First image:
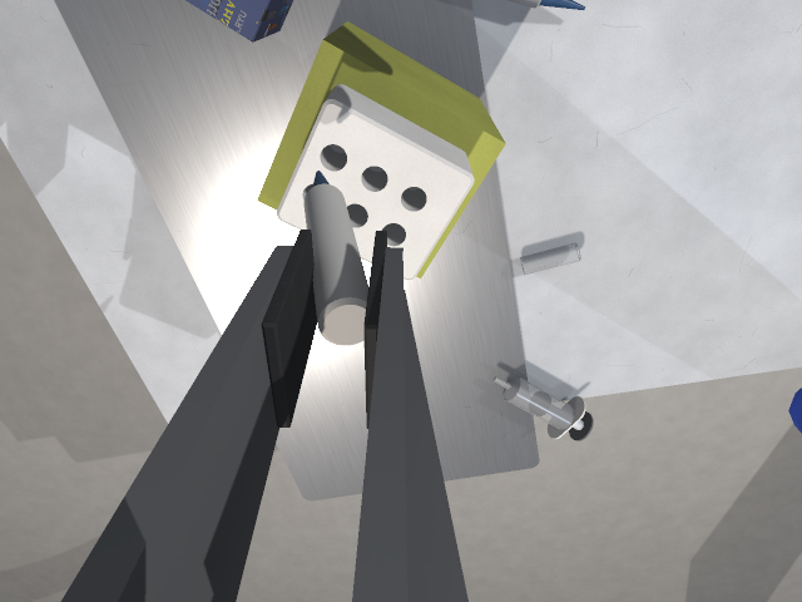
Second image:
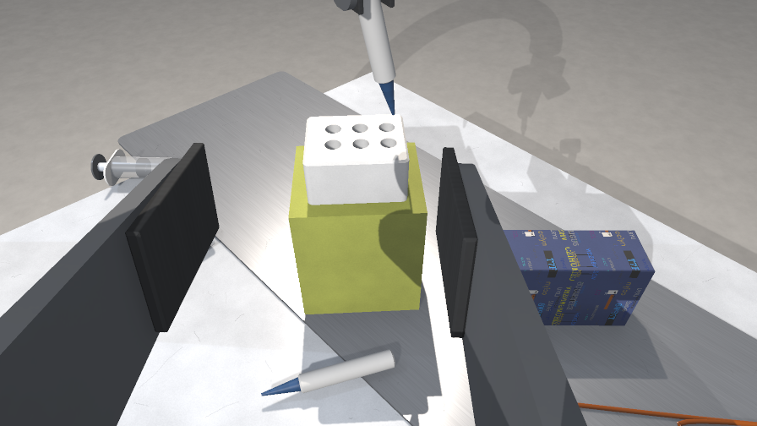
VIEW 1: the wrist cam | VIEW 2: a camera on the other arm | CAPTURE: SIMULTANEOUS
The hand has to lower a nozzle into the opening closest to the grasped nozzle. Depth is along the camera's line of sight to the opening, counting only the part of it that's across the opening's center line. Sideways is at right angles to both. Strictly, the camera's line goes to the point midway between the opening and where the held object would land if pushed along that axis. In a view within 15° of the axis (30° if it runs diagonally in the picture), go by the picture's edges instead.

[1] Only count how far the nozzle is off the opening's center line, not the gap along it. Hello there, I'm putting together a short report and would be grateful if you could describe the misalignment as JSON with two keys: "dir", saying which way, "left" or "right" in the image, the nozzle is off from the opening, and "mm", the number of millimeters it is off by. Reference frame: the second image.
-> {"dir": "right", "mm": 2}
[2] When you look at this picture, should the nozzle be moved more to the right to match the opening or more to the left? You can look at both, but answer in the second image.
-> left
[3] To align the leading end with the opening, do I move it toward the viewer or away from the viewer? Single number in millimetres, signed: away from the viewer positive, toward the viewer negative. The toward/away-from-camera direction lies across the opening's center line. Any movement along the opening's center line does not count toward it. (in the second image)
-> -1
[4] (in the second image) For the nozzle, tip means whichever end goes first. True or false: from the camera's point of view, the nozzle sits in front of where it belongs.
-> False
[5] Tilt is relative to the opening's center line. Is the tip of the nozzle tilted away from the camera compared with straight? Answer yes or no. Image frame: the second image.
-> yes
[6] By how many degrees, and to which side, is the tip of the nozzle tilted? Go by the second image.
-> 11.6° to the right
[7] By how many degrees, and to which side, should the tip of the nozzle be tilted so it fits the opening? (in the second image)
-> 11.6° to the left
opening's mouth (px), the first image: (333, 158)
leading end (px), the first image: (318, 173)
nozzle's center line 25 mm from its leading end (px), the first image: (324, 204)
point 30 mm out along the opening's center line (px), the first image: (321, 186)
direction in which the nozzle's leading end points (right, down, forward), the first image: [-0.19, -0.55, 0.81]
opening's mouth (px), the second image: (388, 142)
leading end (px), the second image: (393, 114)
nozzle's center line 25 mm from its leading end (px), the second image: (384, 75)
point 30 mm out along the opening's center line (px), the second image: (389, 97)
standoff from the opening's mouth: 19 mm
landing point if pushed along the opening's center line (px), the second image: (392, 142)
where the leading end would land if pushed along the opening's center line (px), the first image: (326, 156)
